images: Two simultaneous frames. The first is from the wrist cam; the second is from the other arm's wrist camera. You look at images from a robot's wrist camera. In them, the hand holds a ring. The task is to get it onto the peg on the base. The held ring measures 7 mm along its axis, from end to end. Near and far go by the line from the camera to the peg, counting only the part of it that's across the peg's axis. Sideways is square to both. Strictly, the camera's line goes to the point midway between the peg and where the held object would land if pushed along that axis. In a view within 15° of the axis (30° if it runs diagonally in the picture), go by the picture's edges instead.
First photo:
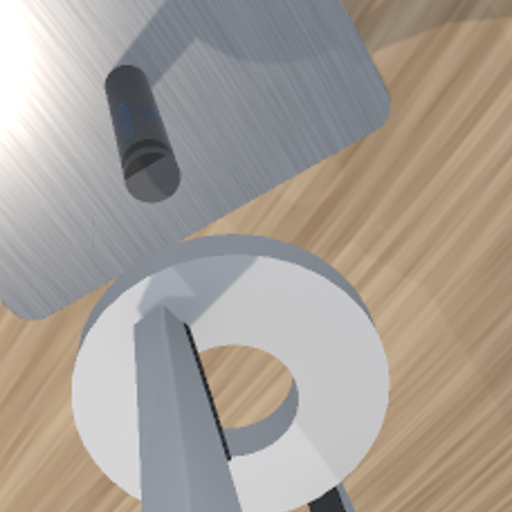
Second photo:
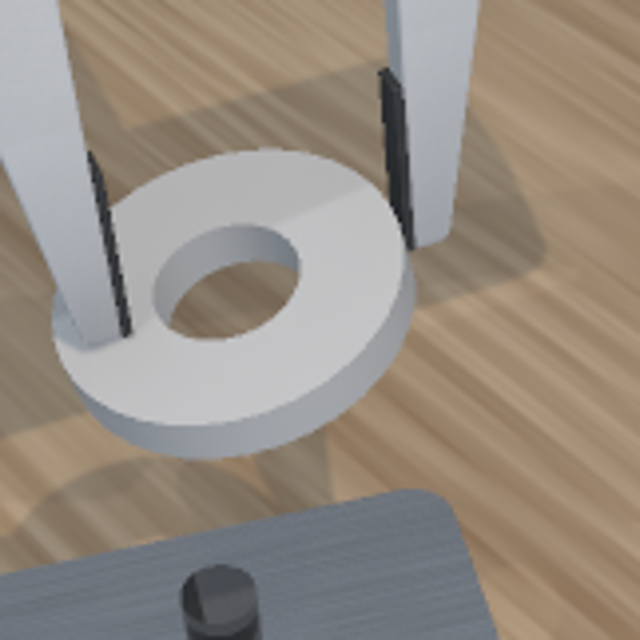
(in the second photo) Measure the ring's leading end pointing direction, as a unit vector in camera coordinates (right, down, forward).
[0.20, 0.58, 0.79]

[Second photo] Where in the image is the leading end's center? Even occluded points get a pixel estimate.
(241, 317)

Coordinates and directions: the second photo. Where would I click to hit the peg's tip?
(218, 594)

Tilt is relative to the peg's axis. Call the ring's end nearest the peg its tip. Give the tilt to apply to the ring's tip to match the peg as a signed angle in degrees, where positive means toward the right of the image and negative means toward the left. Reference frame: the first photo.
-5°

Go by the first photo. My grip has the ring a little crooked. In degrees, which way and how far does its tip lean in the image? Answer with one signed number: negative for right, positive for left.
-5°

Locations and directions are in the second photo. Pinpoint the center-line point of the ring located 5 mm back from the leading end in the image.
(230, 292)

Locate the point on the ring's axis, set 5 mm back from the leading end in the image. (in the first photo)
(230, 395)

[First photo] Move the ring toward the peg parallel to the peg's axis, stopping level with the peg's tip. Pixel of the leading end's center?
(180, 205)

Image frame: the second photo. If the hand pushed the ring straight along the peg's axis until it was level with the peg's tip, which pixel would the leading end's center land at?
(272, 574)

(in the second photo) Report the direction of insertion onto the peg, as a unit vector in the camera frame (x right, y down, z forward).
[0.02, 0.66, 0.75]

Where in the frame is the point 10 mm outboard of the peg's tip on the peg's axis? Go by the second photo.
(211, 550)

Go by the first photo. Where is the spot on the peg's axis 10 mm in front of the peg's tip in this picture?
(159, 202)

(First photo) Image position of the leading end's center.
(229, 376)

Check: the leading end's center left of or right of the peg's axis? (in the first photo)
Right

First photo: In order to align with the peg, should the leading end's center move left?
Yes

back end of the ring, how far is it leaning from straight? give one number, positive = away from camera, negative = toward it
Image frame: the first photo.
-10°

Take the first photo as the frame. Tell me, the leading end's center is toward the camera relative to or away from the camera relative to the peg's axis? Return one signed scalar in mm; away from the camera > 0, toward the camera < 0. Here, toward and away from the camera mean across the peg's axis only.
8

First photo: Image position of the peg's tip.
(152, 178)

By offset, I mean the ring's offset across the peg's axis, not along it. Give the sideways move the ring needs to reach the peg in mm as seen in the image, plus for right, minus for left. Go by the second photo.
-8 mm

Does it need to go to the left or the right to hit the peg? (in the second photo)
left

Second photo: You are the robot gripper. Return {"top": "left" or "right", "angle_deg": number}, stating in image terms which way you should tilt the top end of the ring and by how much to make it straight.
{"top": "right", "angle_deg": 11}

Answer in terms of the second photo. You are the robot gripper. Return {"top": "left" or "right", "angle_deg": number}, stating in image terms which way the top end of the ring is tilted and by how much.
{"top": "left", "angle_deg": 11}
